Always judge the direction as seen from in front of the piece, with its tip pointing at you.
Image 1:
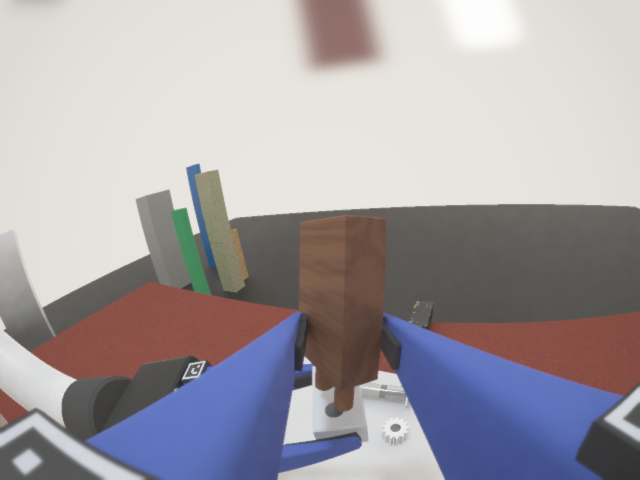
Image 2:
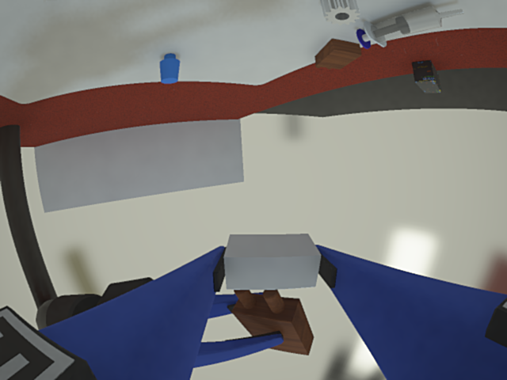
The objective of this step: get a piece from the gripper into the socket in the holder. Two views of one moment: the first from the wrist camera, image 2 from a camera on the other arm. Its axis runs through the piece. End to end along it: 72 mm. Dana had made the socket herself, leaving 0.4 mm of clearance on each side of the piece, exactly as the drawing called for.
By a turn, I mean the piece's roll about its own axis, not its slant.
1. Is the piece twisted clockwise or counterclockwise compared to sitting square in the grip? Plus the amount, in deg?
Clockwise, 26°

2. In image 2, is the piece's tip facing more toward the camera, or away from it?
Toward

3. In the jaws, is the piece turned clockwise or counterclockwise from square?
Clockwise
